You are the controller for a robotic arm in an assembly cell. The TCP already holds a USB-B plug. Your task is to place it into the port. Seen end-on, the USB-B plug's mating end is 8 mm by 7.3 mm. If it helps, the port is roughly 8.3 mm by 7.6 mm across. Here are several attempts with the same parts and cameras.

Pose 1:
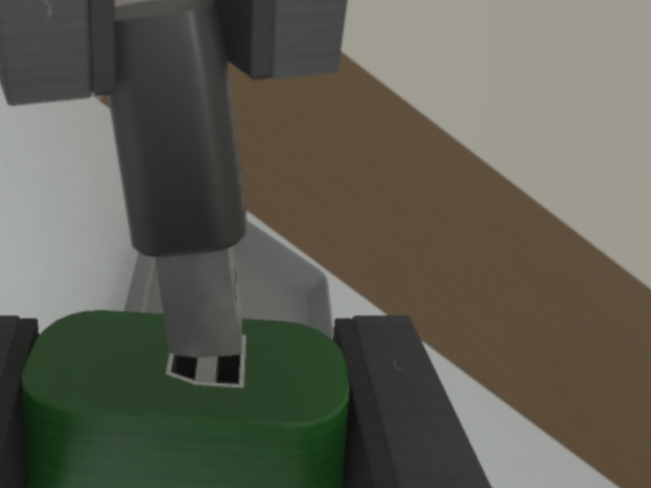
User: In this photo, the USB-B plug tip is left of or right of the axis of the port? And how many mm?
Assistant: 0.0 mm

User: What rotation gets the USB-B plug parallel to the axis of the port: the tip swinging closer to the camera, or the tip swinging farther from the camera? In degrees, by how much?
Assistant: 5° farther

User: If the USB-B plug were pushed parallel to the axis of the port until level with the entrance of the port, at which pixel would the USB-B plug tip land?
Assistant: (206, 393)

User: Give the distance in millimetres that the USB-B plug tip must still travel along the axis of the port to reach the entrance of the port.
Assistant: 6.9 mm

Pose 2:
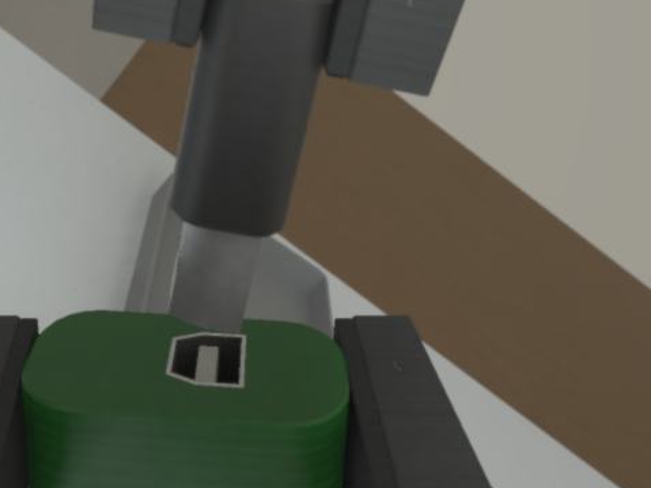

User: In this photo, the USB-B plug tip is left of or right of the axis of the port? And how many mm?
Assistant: 0.4 mm left

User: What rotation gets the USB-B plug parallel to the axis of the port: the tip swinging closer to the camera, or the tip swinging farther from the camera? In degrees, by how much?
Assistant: 1° closer

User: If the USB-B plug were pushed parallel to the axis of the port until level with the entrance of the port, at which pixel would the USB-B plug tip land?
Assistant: (202, 384)

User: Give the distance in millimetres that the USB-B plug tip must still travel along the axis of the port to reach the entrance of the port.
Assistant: 9.7 mm

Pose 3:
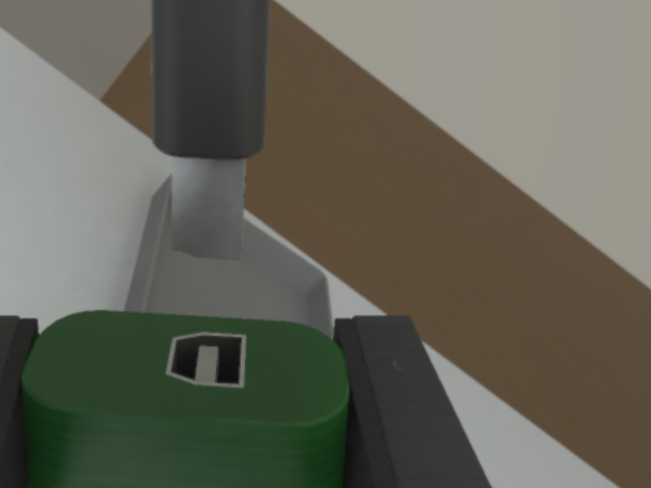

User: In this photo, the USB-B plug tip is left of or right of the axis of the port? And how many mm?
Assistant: 0.0 mm

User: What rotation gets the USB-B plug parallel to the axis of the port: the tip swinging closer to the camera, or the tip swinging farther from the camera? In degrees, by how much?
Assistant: 0°

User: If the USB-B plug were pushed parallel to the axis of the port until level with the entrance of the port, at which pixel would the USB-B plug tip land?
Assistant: (207, 358)

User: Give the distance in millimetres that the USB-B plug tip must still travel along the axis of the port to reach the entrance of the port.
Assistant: 14.7 mm

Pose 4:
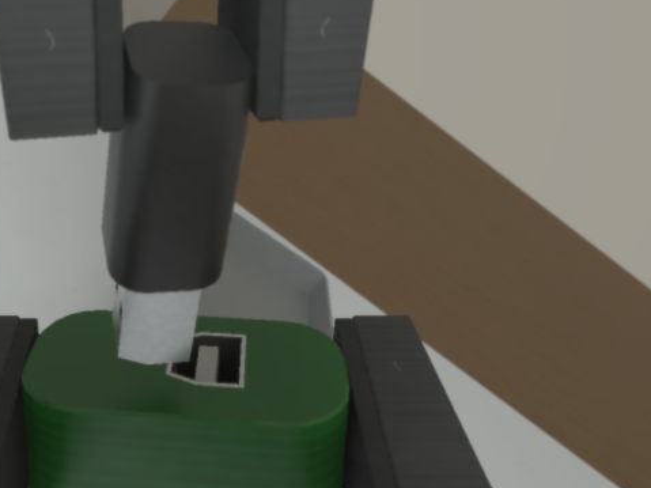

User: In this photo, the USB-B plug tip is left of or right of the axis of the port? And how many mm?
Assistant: 6.4 mm left

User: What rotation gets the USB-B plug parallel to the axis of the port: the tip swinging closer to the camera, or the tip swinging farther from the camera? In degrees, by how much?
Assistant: 12° closer

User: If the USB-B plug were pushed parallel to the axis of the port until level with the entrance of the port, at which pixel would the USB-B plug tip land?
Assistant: (148, 375)

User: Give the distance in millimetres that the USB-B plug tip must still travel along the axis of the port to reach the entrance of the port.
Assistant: 5.0 mm

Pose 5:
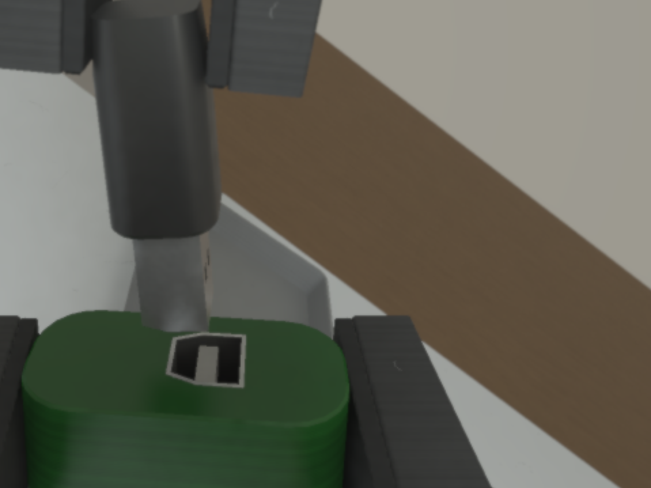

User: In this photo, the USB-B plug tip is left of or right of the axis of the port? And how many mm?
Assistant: 3.2 mm left

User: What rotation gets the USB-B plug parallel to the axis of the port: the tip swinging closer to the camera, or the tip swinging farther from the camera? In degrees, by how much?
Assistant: 2° farther

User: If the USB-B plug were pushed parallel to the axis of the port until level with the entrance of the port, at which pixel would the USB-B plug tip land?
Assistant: (178, 355)

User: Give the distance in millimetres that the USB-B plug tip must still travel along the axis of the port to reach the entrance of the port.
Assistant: 5.6 mm

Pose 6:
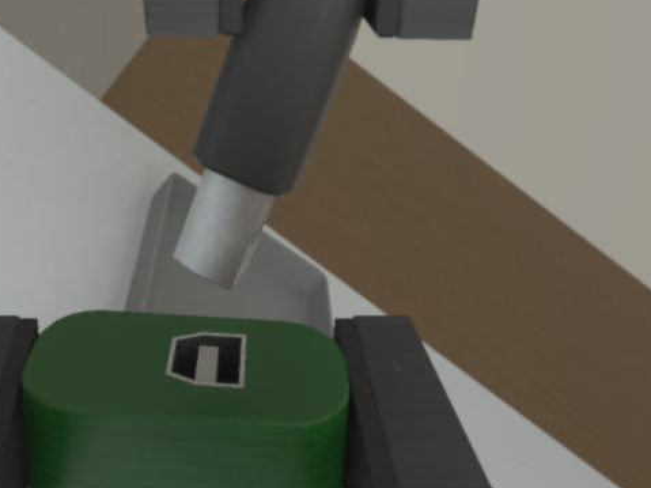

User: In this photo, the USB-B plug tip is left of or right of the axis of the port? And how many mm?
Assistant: 0.2 mm right

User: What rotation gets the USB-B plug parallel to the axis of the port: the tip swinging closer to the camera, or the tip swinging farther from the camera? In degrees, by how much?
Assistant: 4° farther

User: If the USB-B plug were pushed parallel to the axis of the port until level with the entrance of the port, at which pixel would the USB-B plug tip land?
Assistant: (208, 350)

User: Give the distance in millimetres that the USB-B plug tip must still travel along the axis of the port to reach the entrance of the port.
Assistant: 11.1 mm

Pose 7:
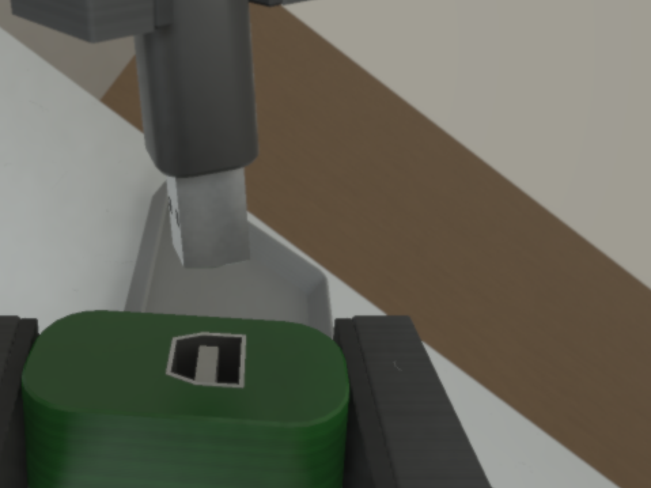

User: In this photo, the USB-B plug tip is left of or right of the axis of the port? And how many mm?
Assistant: 0.1 mm right

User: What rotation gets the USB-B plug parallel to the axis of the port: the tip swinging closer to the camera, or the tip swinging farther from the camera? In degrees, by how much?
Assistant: 1° farther

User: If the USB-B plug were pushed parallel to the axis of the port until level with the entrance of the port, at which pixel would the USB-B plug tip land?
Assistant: (208, 333)

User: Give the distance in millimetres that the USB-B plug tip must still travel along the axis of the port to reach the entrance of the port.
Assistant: 10.9 mm
